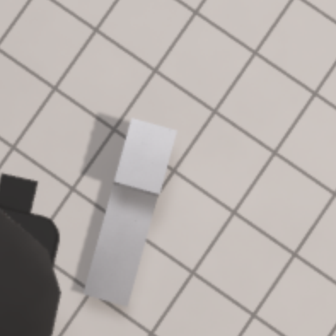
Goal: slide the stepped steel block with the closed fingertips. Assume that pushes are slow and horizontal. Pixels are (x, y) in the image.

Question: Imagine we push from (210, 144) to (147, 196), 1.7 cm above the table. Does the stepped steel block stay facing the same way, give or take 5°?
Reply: Yes
